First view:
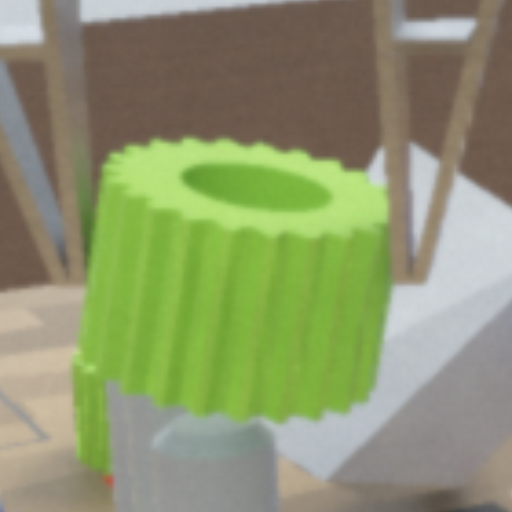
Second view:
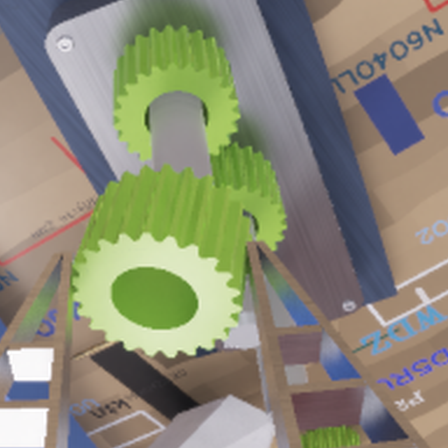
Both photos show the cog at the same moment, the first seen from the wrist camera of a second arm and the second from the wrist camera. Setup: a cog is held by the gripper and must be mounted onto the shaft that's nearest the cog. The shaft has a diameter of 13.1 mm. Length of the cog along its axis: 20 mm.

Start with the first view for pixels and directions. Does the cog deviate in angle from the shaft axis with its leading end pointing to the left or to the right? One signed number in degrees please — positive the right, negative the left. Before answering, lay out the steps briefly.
Leading end at (227, 364)
10 mm back along its center line: (242, 274)
If it were straight, that would be at (222, 271)
The difference has a component of 19.8 px to the right
At about 9.84 px/mm, that's 19.8 / 9.84 = 2.0 mm
Its back end leans asin(2.0 / 10) = 12° that way, so its leading end points to the left
Final answer: -12
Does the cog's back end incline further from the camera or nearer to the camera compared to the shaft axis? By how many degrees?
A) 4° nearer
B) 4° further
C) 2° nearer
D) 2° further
A
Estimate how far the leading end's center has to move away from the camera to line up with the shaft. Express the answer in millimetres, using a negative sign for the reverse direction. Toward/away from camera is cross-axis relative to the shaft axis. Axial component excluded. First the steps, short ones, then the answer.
The first view: leading end at (227, 364), shaft at (213, 421)
The second view: leading end at (172, 228), shaft at (187, 222)
Let g be the gap along the axis, d the offset away from the first view's camera, and s the offset to the right in the first view
s ≈ 1.9 mm
In the first view it looks 5.7 mm out along the axis: 0.95 g + 0.31 d = 5.7
In the second view it looks 1.0 mm out along the axis: 0.66 g + 0.74 d + 0.14 s = 1.0
Solving: g = 8.0 mm, d = -6.1 mm
Final answer: +6.1
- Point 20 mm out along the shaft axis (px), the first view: (202, 240)
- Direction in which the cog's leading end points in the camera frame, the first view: [-0.19, 0.95, 0.24]
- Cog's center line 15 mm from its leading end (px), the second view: (158, 281)
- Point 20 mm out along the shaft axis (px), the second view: (194, 291)
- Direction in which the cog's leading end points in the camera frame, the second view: [0.16, -0.55, 0.82]
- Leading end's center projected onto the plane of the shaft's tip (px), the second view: (170, 202)
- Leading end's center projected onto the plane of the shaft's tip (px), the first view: (232, 438)
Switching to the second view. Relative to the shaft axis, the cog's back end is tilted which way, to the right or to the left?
Left
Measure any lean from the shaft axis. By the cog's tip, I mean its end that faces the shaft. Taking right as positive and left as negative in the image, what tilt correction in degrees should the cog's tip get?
-12°
